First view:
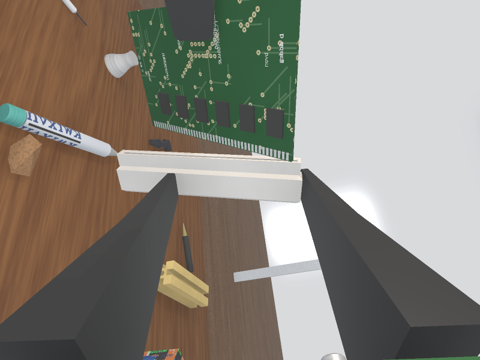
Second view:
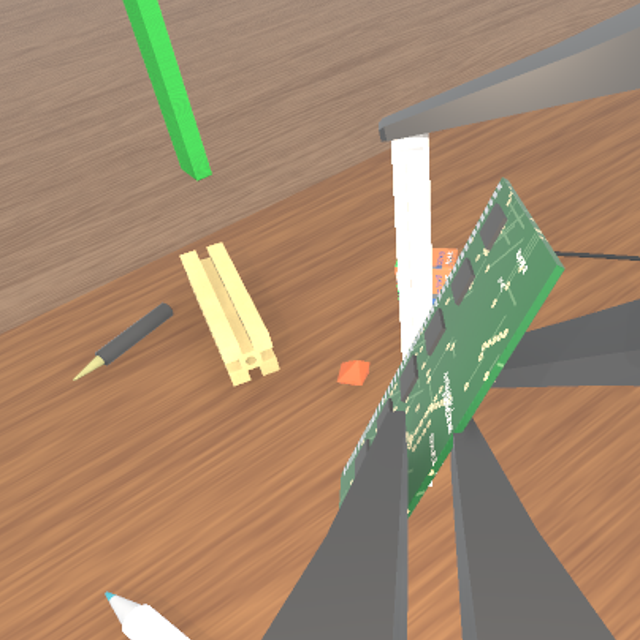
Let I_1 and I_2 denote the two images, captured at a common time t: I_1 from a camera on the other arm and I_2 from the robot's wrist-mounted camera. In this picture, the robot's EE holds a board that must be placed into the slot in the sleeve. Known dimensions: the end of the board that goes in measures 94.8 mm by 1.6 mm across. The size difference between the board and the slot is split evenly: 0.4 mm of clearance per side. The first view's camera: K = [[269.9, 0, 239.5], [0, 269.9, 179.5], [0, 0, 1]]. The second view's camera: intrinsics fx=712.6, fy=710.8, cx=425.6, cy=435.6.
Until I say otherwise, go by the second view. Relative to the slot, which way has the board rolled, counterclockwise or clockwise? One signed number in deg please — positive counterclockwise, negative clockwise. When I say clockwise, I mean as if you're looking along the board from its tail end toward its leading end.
-29
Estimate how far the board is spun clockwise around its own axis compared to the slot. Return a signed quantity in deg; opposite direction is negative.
+29
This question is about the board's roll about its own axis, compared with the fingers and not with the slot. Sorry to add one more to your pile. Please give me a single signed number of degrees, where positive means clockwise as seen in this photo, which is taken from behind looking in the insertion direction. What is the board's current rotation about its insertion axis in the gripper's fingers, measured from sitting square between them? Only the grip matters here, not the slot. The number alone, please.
29
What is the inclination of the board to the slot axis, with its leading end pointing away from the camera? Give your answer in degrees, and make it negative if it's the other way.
-2
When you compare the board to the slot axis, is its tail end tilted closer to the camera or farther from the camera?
farther
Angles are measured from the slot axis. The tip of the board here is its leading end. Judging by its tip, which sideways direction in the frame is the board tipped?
Left
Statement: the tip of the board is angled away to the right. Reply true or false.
false
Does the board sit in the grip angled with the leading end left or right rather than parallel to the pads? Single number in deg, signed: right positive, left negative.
-3
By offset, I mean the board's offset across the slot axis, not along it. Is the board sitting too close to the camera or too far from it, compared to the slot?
Too close
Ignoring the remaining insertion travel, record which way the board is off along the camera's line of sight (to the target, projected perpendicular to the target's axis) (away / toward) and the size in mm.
Toward, 3 mm
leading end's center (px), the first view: [210, 140]
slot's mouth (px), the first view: [205, 155]
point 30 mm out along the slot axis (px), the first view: [201, 98]
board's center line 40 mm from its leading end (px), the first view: [200, 56]
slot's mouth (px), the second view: [417, 340]
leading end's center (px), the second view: [414, 343]
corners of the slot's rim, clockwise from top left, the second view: [405, 167], [415, 167], [426, 476], [418, 477]
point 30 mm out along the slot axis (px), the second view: [417, 391]
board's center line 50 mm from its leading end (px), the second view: [426, 449]
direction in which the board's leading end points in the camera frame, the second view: [-0.06, -0.55, 0.83]
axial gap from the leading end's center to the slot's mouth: 9 mm
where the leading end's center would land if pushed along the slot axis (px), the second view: [414, 330]
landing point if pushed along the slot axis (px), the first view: [211, 155]
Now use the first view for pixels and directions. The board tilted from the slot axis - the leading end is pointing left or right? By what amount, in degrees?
right, 3 degrees
